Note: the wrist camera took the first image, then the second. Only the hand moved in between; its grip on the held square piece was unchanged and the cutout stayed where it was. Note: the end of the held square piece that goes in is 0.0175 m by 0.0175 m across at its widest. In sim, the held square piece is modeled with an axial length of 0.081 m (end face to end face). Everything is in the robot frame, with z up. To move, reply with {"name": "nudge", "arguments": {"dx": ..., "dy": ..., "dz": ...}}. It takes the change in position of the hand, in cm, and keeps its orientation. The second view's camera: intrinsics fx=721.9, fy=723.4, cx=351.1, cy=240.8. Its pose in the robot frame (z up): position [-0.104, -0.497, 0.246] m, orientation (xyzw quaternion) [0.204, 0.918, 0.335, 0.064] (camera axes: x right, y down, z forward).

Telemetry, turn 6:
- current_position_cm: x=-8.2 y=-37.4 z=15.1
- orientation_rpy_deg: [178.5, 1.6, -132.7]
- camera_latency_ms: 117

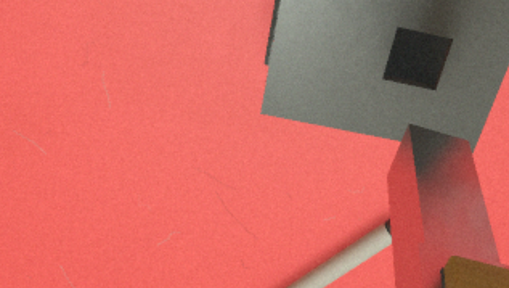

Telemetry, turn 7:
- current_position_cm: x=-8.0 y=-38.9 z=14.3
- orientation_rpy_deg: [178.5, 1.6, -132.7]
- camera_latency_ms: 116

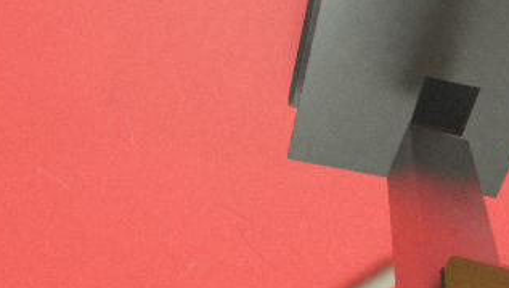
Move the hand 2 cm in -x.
{"name": "nudge", "arguments": {"dx": -2.0, "dy": 0.0, "dz": 0.0}}
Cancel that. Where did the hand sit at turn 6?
x=-8.2 y=-37.4 z=15.1
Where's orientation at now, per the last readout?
[178.5, 1.6, -132.7]
